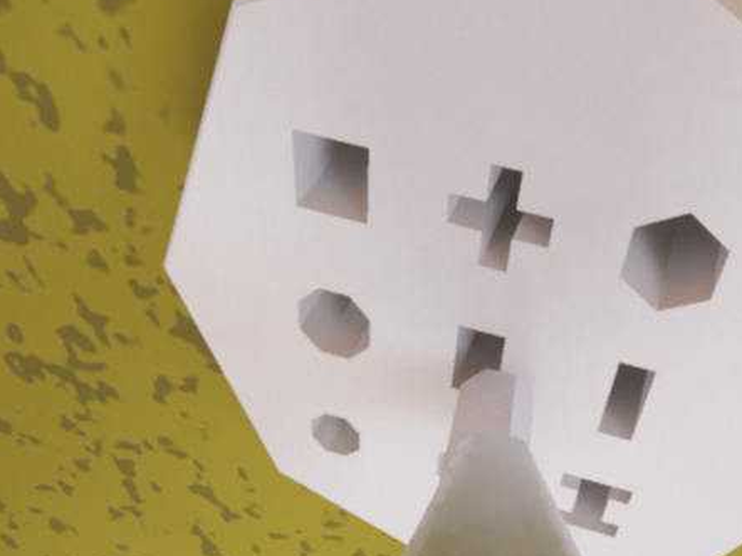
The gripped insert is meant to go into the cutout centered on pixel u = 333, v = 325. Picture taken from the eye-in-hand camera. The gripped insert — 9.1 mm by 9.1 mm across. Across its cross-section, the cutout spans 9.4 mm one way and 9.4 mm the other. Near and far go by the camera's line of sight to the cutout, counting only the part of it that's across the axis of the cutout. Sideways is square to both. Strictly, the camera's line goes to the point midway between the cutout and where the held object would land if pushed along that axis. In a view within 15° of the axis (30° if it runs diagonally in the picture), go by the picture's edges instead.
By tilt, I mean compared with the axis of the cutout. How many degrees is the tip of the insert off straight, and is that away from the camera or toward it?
16°, away from the camera

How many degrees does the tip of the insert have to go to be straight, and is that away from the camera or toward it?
16°, toward the camera

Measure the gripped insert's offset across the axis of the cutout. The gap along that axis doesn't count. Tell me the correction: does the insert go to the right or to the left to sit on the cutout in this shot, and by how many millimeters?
To the left, 22.0 millimeters

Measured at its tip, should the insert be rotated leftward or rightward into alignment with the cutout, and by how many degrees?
Rightward, 4°
